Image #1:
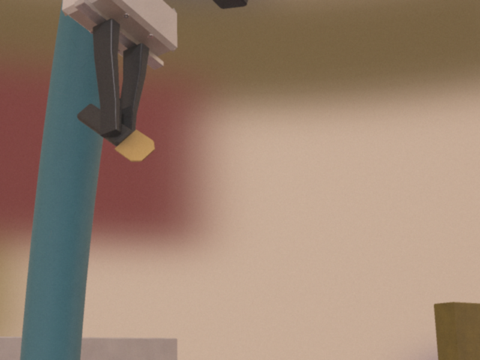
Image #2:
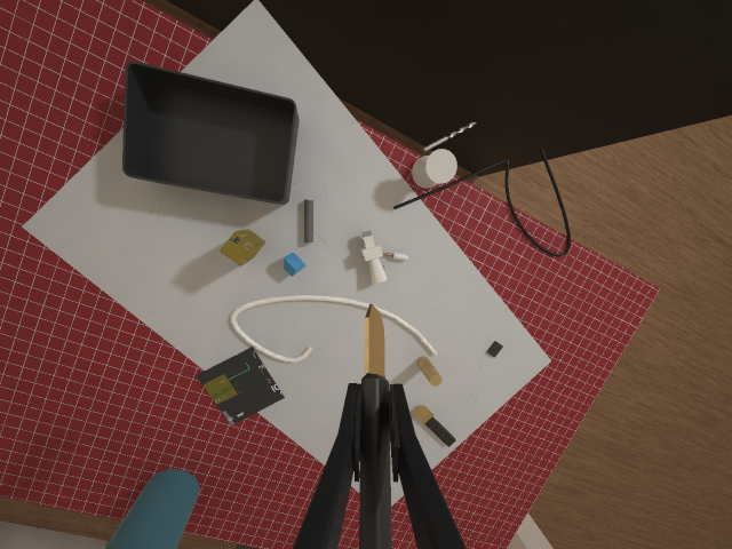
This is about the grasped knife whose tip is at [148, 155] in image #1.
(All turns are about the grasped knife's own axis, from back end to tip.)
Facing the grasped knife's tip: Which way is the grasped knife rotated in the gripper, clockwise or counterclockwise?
clockwise
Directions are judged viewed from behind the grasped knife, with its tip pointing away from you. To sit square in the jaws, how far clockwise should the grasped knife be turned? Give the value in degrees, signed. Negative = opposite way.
19
